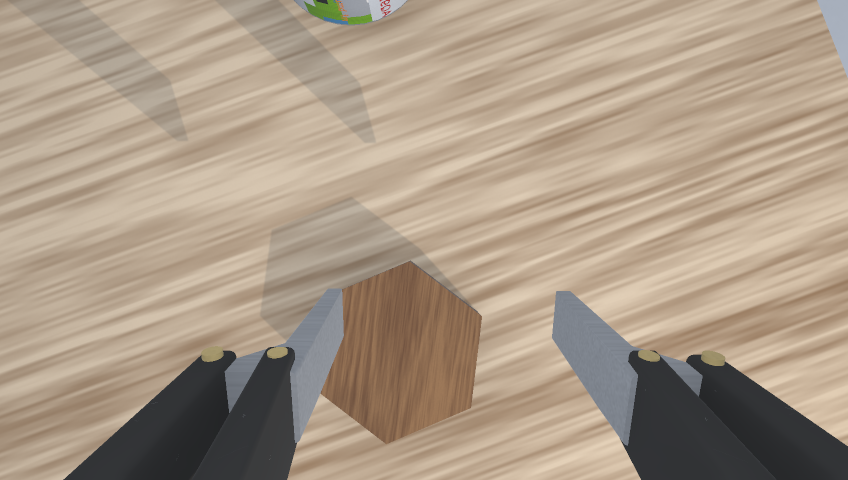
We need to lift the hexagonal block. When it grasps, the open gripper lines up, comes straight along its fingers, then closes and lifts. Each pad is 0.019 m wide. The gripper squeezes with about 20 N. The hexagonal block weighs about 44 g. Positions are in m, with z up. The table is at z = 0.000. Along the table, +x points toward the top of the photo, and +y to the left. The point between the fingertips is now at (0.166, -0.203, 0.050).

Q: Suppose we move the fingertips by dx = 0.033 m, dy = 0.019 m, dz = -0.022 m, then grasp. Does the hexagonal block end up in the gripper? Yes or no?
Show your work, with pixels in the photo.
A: Open fingertips: (308, 225) and (491, 227)
Their height above the table: 0.028 m
Way in: clear.
Between the pads: nothing. They close 0.029 m to the side of it.
Answer: No

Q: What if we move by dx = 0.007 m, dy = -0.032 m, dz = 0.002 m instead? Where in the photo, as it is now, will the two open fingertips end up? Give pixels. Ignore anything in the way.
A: (431, 292) and (644, 294)

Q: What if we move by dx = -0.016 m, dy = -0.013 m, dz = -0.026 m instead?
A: (385, 342) and (565, 343)

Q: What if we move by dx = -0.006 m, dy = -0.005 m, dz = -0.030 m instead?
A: (368, 315) and (543, 317)

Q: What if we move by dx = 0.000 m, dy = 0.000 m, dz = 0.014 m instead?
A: (335, 319) and (568, 321)

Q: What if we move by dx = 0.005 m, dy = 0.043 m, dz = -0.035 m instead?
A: (261, 291) and (433, 292)

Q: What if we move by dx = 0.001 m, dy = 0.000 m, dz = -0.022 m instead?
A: (353, 302) and (537, 303)

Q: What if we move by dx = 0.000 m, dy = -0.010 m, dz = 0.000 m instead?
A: (369, 313) and (580, 315)
